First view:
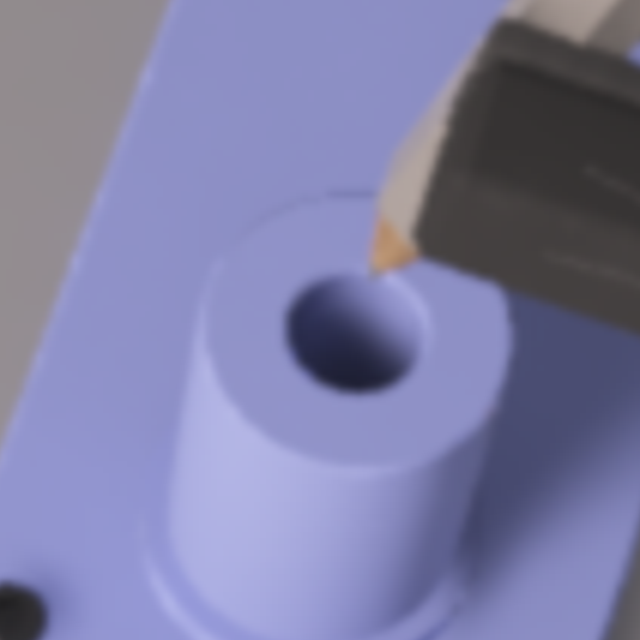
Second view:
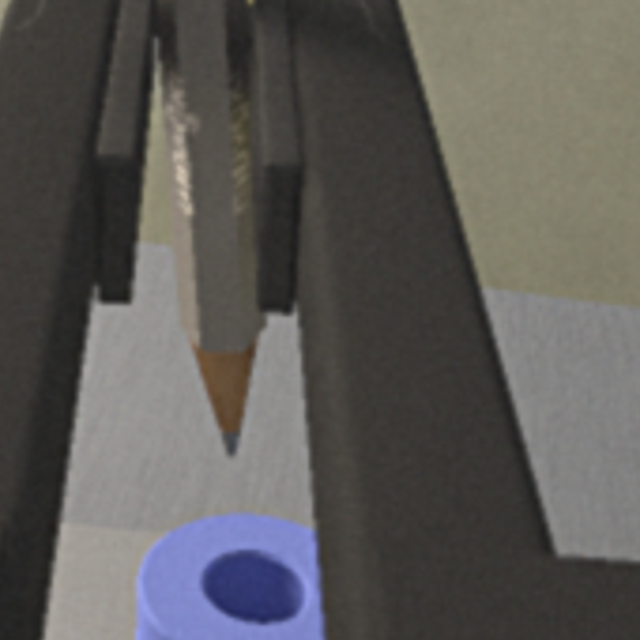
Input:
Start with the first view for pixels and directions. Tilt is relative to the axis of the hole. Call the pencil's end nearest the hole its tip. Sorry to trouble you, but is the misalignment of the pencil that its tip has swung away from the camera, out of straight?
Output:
Yes

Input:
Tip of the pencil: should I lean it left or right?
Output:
Right.

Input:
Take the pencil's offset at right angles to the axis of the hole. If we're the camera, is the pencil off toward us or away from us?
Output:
toward us

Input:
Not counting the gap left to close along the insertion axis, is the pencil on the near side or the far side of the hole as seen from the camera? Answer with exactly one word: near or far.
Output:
near

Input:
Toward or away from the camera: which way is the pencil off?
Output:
Toward the camera
